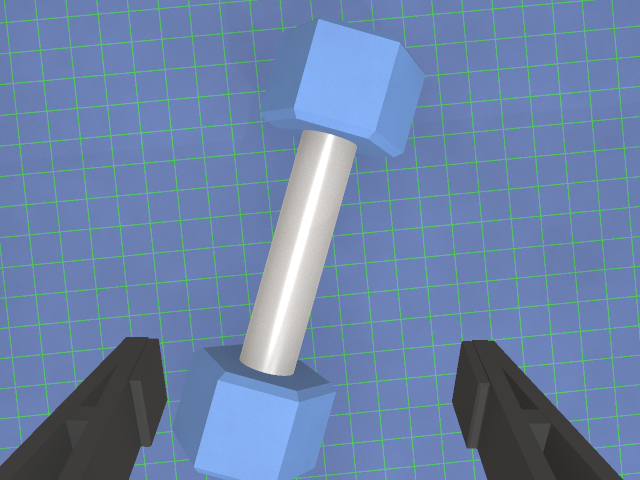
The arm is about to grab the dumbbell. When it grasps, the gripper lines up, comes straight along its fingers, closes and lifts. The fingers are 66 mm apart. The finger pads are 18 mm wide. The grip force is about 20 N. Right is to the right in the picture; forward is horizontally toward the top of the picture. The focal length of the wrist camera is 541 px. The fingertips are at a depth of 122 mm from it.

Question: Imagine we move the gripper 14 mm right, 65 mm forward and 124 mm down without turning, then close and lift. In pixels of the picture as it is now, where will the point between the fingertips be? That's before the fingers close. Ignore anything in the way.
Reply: (342, 156)

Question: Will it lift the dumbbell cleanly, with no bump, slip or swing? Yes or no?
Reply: No

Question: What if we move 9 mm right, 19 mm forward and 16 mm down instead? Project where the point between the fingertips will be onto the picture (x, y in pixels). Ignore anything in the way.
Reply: (347, 278)

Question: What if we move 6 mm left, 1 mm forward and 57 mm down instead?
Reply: (293, 321)

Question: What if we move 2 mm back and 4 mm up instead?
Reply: (310, 383)

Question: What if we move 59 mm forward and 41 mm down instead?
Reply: (310, 139)

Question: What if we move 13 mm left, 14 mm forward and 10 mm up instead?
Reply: (245, 313)

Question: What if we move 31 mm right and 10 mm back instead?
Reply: (448, 412)
